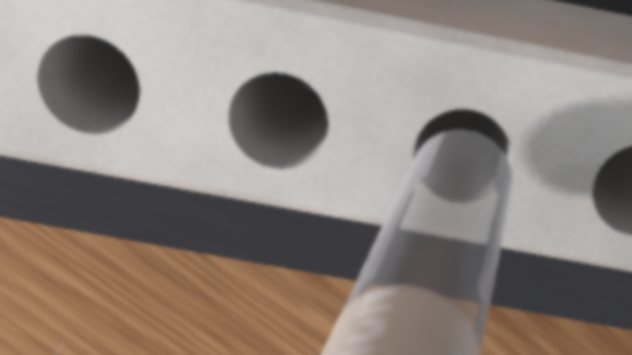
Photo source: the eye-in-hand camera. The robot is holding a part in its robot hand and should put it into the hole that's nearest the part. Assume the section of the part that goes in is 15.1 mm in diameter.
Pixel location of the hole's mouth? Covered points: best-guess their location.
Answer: (462, 156)
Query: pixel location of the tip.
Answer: (462, 176)
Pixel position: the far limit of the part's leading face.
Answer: (462, 218)
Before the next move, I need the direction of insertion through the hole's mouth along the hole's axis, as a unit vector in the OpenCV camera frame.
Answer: [-0.01, -0.38, 0.92]
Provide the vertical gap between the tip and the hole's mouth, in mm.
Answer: 9.6 mm
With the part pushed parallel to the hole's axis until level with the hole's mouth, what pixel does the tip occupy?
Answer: (462, 156)
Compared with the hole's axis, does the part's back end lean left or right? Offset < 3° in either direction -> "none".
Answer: left
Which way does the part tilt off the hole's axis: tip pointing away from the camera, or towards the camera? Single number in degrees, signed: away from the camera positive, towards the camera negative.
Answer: 0
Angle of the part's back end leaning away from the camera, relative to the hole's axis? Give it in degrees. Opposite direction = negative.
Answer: 0
